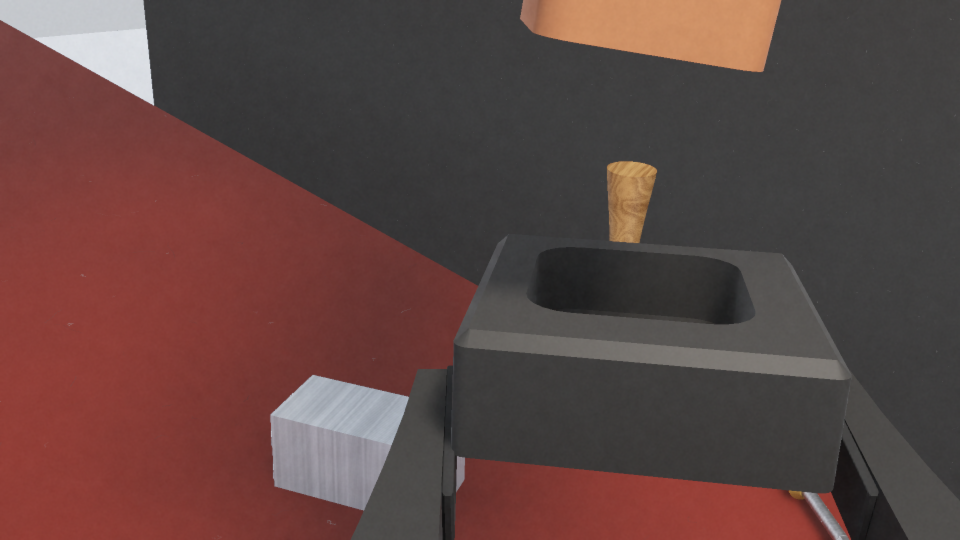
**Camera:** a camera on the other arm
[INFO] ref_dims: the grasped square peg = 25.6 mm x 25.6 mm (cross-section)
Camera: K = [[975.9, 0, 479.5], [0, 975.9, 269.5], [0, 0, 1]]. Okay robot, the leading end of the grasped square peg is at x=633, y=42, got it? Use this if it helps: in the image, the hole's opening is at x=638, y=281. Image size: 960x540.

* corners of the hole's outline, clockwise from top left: x=541, y=244, x=736, y=258, x=761, y=328, x=521, y=308
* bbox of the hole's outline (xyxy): [521, 244, 761, 328]
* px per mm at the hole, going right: 7.4
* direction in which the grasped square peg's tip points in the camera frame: [-0.16, 0.93, 0.32]
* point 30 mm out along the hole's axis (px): x=658, y=58
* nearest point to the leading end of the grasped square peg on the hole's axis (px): x=660, y=37
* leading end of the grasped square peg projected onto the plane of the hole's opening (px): x=612, y=306
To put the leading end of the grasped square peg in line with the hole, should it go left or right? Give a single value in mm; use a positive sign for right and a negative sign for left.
3.2
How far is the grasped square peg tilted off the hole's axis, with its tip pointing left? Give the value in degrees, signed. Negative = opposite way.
7
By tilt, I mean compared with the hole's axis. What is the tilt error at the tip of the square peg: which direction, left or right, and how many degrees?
Left, 7°
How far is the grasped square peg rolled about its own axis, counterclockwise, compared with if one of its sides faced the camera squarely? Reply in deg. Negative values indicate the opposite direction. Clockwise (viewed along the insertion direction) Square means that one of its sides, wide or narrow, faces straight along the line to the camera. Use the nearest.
12
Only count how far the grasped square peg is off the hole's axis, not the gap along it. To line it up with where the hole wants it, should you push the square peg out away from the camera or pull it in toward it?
Push out
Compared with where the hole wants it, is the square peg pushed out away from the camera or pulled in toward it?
Pulled in
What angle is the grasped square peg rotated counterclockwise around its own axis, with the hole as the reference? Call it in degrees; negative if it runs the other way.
10
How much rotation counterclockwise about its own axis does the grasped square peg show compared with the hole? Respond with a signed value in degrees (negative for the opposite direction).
10
